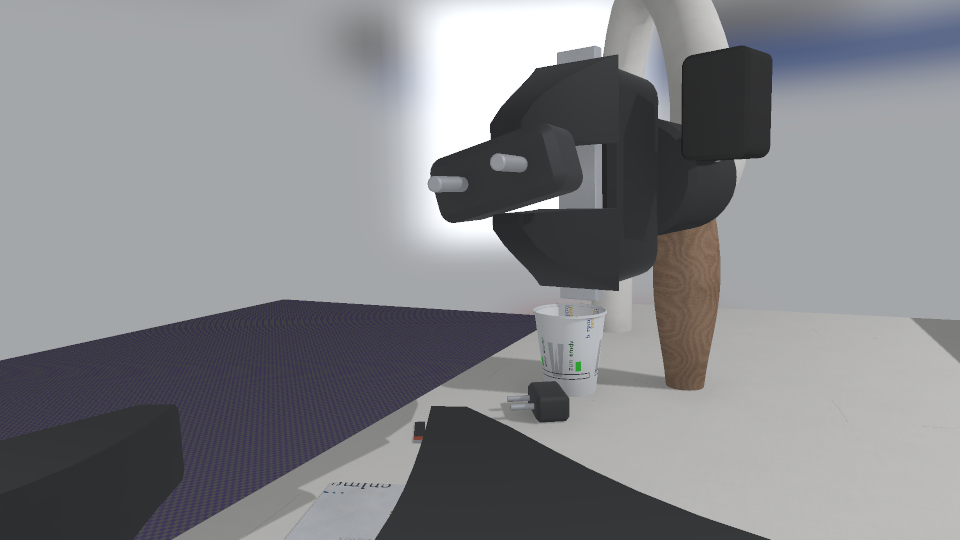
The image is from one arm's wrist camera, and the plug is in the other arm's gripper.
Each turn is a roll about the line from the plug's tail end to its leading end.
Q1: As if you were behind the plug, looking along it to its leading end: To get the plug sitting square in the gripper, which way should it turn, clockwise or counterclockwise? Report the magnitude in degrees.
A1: Counterclockwise, 14.9 degrees
